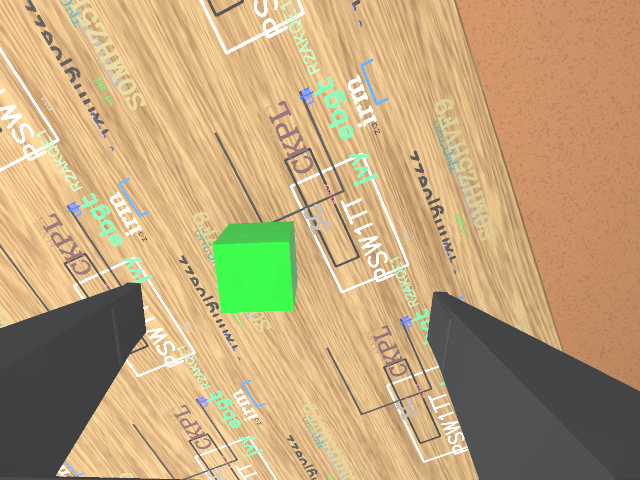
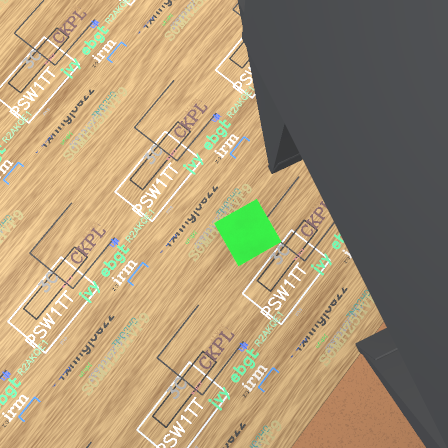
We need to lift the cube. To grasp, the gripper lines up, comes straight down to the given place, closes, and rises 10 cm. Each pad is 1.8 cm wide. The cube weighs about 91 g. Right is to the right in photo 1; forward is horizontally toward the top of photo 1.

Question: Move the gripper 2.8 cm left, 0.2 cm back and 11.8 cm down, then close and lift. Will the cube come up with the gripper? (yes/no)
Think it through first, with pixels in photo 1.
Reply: Open fingertips: (177, 226) and (339, 231)
Their height above the table: 2.3 cm
Way in: clear.
The fingers overlap it by 2.3 cm from their tips.
Width at the pads: 4.6 cm
Once gripped, the pads press on it head-on.
Weight: about 91 g
Center of mass: (259, 264), 2.2 cm horizontally from the middle of where it's gripped
The pads can hold that.
Answer: yes

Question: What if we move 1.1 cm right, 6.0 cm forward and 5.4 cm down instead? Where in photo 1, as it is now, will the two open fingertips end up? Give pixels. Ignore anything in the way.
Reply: (201, 134) and (434, 141)

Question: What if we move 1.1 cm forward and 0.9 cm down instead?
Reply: (150, 271) and (426, 279)
